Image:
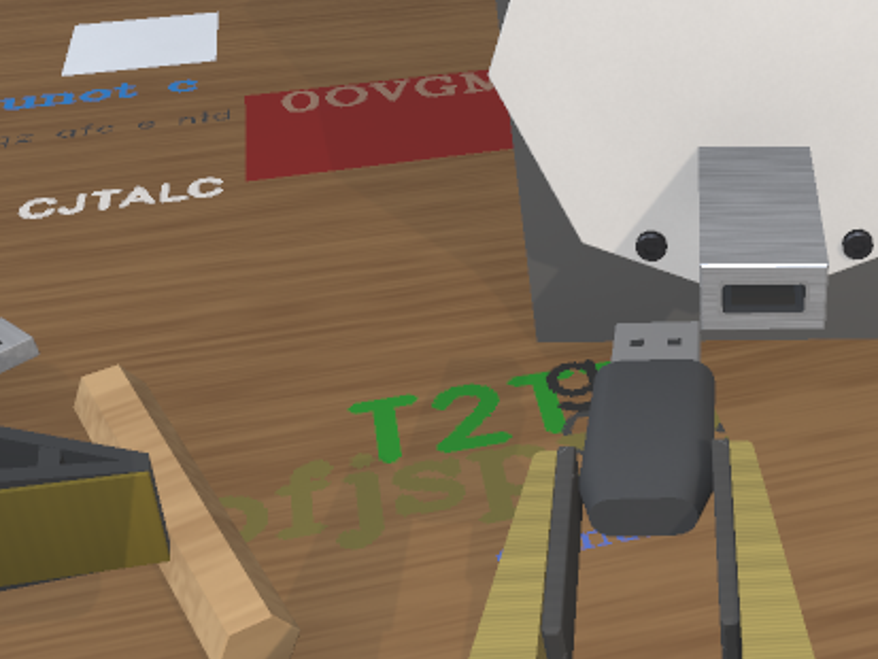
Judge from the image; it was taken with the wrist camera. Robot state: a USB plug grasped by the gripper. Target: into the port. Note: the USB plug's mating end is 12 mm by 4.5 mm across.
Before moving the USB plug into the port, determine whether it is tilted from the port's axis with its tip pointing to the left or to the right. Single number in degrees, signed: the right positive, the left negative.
1
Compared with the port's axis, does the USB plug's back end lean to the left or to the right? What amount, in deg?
1° left
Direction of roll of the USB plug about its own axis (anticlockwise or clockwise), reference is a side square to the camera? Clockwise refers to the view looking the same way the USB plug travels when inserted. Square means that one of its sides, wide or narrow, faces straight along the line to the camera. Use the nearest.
Anticlockwise
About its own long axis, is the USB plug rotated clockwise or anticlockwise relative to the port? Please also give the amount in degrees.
2° anticlockwise
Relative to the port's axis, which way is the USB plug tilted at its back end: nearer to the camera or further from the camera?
Nearer
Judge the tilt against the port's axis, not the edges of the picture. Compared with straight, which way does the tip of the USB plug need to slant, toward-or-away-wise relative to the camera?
Toward the camera
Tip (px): (658, 334)
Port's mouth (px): (763, 298)
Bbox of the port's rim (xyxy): [722, 284, 805, 313]
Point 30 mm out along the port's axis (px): (773, 420)
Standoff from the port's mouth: 9.5 mm
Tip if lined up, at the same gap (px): (766, 334)
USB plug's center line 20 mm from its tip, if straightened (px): (655, 419)
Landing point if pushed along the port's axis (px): (659, 299)
